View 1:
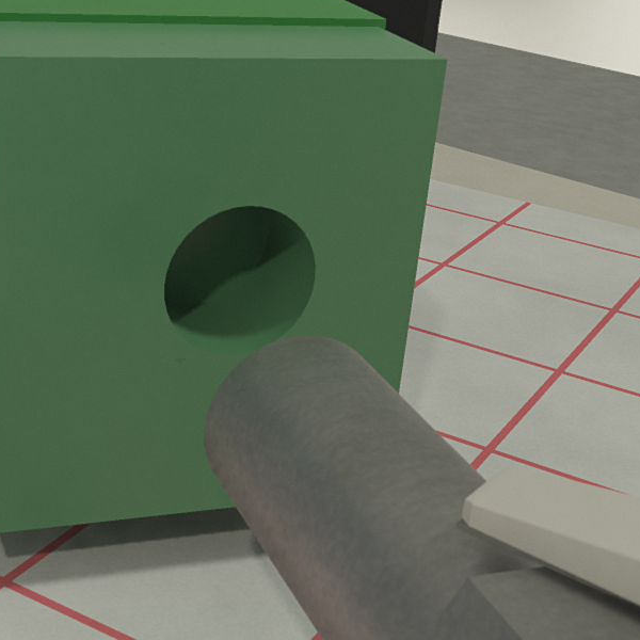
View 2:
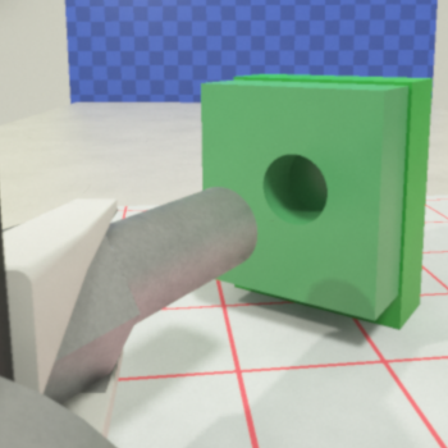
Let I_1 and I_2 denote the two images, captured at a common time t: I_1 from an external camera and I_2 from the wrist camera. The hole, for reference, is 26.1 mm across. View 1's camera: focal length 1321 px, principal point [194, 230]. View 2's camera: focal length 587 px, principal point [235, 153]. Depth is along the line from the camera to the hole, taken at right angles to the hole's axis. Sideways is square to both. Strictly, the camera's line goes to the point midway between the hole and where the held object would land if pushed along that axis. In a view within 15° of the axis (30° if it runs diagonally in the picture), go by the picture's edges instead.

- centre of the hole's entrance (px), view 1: [241, 282]
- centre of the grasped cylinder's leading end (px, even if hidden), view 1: [287, 414]
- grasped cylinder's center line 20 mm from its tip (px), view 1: [348, 489]
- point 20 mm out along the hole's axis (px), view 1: [287, 333]
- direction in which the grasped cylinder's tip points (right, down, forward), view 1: [-0.32, -0.34, 0.88]
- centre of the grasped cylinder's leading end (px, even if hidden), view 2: [226, 225]
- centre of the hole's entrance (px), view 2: [294, 189]
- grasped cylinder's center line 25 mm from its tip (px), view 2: [176, 247]
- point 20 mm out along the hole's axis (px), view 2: [266, 201]
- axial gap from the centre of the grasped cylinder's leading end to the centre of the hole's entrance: 35.4 mm
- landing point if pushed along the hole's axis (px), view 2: [279, 200]
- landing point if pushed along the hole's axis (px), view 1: [204, 312]

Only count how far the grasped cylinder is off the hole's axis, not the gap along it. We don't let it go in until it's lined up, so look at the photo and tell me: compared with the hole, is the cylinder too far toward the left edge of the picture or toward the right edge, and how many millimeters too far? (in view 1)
Toward the left edge, 7.6 mm

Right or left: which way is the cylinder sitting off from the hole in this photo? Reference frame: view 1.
left

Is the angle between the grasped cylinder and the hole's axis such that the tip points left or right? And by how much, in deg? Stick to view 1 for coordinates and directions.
0 deg
